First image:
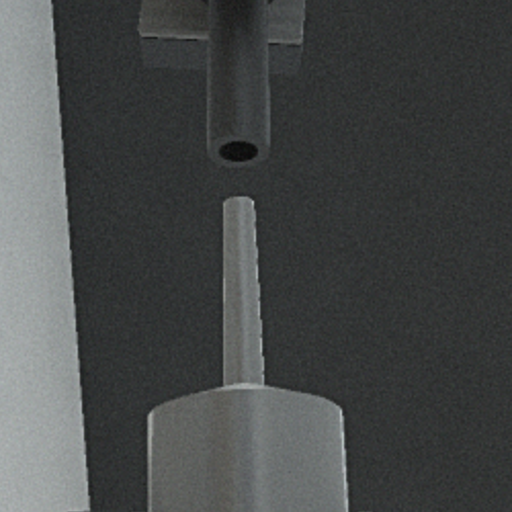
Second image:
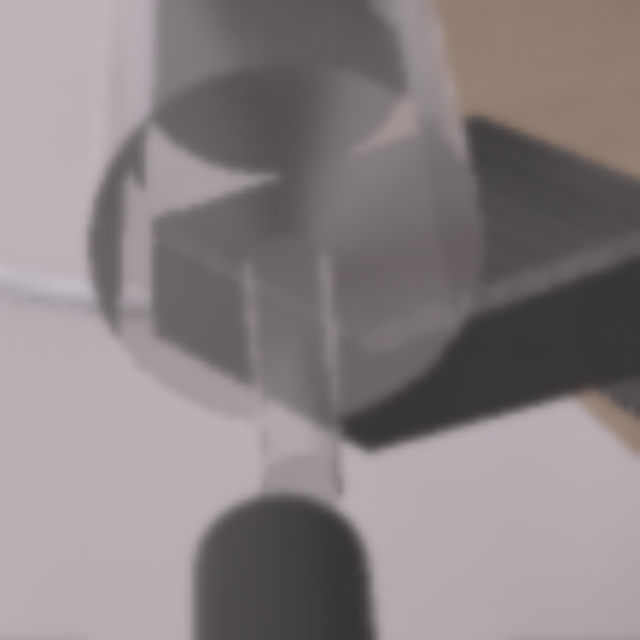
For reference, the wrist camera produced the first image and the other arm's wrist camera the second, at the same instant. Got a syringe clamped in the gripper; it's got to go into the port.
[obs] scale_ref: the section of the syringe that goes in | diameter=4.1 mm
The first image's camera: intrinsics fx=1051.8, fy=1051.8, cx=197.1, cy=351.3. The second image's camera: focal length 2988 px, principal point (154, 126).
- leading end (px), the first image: (238, 203)
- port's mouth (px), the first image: (238, 151)
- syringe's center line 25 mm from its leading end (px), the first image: (245, 429)
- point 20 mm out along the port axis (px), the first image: (238, 320)
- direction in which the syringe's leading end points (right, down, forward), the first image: [-0.01, -0.94, 0.34]
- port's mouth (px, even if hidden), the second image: (281, 572)
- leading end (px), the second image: (302, 487)
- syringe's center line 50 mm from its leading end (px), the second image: (271, 57)
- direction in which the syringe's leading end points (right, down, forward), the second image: [-0.01, 0.37, -0.93]
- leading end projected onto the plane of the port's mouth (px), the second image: (308, 570)
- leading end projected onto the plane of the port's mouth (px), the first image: (238, 146)
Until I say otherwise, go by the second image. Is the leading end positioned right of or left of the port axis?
right
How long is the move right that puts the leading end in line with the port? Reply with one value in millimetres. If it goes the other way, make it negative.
-1.0
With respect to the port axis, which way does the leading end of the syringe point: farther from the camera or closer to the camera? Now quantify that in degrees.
farther, 1.3 degrees
